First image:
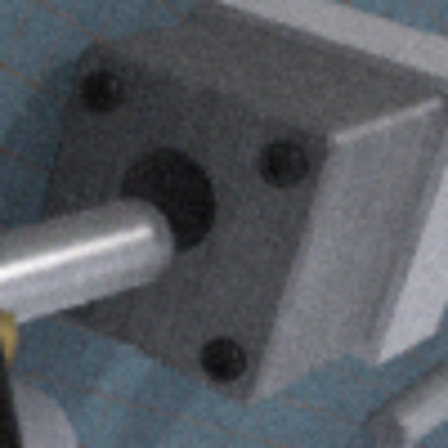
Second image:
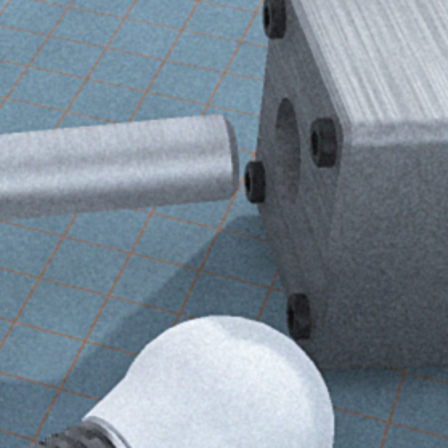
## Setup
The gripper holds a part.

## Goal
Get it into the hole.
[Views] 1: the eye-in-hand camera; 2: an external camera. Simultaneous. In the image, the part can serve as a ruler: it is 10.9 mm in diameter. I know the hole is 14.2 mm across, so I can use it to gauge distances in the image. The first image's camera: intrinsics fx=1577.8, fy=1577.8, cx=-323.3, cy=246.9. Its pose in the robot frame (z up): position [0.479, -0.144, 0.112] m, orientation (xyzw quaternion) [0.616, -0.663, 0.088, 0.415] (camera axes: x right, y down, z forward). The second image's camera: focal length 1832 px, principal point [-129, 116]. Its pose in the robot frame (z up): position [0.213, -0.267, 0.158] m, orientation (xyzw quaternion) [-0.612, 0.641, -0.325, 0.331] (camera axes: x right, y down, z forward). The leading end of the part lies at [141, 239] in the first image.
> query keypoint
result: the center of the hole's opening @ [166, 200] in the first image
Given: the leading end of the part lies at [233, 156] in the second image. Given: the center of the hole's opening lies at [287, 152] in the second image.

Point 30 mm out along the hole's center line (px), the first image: [28, 250]
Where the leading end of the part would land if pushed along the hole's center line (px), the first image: [174, 227]
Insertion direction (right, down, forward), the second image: [1.00, -0.03, 0.00]
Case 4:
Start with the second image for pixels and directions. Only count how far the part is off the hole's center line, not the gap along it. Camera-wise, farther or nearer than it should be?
Nearer
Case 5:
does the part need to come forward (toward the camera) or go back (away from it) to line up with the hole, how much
back, 3.6 mm
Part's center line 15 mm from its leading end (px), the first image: [66, 261]
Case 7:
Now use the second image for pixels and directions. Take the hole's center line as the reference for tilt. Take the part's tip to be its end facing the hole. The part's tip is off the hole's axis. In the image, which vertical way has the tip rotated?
Up
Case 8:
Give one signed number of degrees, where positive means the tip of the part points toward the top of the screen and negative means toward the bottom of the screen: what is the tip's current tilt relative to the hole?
3
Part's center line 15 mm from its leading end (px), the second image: [113, 167]
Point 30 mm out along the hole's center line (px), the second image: [51, 161]
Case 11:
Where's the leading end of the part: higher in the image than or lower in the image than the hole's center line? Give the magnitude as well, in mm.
Lower, 0.2 mm
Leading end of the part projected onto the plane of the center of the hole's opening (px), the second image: [293, 154]
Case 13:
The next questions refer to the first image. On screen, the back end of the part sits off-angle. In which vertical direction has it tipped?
Up
